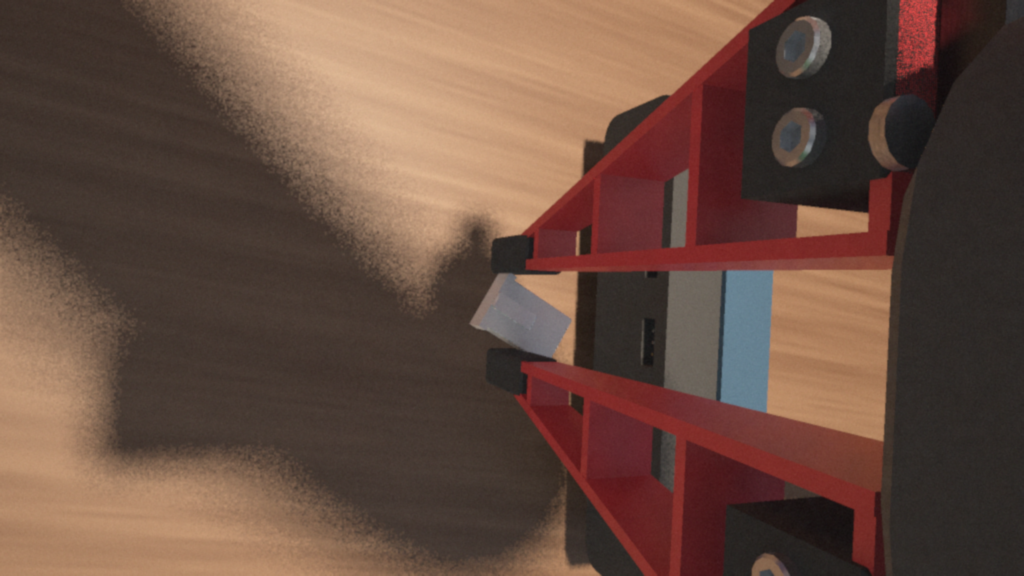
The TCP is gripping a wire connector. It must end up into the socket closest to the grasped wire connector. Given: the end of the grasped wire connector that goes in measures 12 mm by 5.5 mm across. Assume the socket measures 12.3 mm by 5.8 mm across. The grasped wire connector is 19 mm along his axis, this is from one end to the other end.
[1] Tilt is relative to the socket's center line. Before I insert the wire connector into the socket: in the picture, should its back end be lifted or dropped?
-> Dropped
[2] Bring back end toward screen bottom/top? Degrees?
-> Toward screen bottom, 29°
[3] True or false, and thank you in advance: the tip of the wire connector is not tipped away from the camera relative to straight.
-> False
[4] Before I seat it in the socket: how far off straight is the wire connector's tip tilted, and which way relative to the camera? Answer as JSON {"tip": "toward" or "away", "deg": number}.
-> {"tip": "away", "deg": 4}
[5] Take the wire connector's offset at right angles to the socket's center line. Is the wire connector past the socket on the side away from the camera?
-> No
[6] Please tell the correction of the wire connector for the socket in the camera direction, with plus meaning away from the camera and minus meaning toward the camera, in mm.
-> +7.1 mm
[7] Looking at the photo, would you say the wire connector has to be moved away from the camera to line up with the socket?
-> Yes
